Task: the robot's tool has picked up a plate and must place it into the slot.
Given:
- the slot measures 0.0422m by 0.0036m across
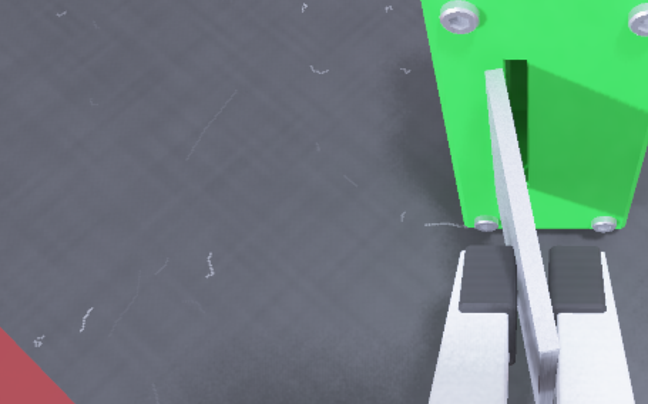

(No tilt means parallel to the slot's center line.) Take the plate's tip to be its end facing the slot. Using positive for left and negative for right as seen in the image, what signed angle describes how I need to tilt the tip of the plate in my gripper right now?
-11°

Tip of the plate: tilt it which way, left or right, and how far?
11° to the right

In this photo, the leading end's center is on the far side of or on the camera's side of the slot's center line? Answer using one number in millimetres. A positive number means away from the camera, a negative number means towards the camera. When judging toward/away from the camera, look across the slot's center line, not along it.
-3

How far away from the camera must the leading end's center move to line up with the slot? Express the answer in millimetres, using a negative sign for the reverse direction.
3

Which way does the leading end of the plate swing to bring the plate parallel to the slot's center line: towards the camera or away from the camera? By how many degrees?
towards, 1°

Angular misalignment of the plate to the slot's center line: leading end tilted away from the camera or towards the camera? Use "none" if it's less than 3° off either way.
none

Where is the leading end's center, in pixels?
x=498, y=139

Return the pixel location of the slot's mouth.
x=517, y=131

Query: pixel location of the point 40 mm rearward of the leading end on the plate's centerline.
x=540, y=355

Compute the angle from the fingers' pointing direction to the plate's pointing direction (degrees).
30°

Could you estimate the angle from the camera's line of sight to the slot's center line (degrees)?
59°

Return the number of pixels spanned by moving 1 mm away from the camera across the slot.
2.9

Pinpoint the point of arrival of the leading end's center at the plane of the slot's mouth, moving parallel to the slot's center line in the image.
x=499, y=122

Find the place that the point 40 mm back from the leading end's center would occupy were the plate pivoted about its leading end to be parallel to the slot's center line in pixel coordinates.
x=492, y=359
